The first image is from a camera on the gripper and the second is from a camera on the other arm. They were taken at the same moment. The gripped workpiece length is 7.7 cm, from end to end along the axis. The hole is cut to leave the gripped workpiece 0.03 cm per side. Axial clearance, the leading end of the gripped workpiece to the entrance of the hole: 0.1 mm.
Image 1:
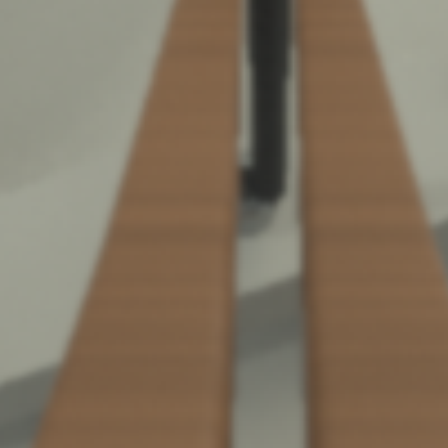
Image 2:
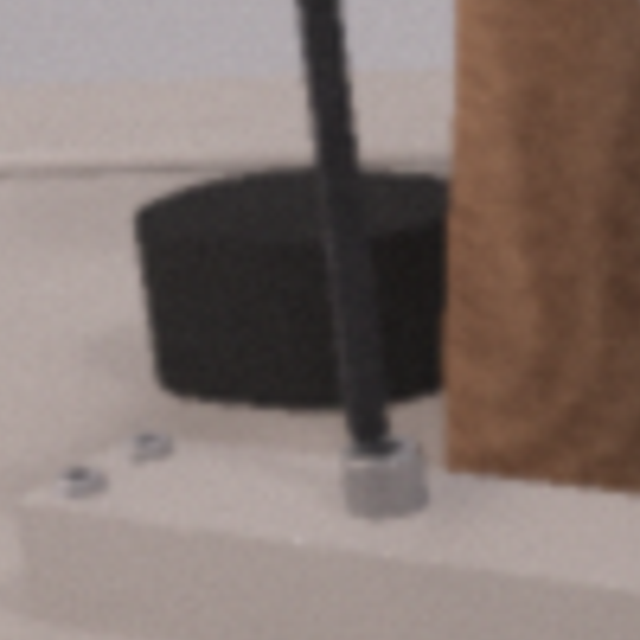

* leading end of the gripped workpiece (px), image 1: [268, 189]
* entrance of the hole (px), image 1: [241, 182]
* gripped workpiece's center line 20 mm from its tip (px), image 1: [268, 116]
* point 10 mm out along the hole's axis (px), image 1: [240, 147]
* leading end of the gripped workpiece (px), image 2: [369, 437]
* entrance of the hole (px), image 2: [380, 447]
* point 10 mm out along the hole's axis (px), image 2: [370, 359]
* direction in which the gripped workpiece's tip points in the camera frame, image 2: [0.07, 0.93, 0.36]
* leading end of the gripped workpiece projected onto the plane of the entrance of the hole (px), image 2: [369, 438]
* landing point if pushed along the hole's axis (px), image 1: [268, 189]
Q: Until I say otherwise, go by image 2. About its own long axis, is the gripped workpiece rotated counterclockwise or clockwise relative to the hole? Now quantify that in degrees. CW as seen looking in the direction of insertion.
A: Can't tell exactly from this view: probably between 19.0° clockwise and 10.0° counterclockwise. I'd look again from closer, or from another side.
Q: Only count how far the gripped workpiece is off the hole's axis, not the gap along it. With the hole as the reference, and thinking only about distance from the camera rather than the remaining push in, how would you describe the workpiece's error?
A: Further from the camera than the target
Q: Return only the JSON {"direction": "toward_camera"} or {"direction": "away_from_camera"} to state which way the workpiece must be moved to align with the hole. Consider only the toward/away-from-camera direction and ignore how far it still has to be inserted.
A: {"direction": "toward_camera"}
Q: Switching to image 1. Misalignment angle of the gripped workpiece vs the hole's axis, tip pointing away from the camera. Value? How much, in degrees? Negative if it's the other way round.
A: 0.0
